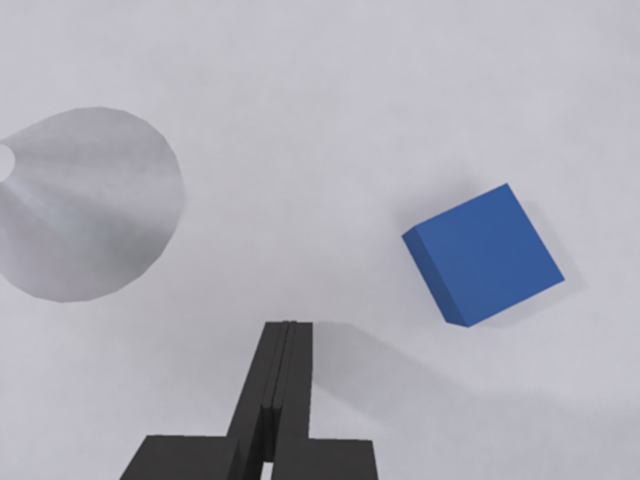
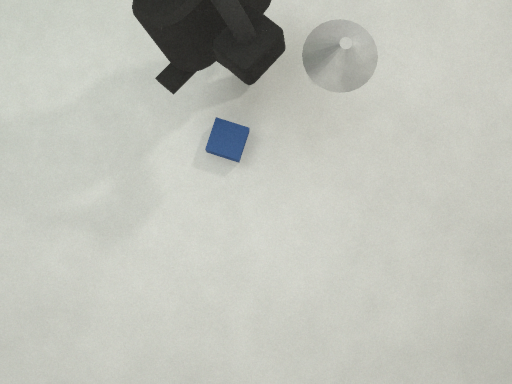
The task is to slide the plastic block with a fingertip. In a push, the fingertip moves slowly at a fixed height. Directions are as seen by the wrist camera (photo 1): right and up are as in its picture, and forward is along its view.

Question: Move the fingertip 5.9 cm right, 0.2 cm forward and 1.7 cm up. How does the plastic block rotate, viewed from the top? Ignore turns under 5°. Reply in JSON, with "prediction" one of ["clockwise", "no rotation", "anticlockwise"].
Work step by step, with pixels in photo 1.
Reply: The push goes from (290, 342) to (482, 284).
In photo 1, it goes mostly right.
The center of mass is at (475, 255).
The push's line passes below the center of mass.
Pushing right, below the center of mass, turns it counterclockwise.
Answer: {"prediction": "anticlockwise"}
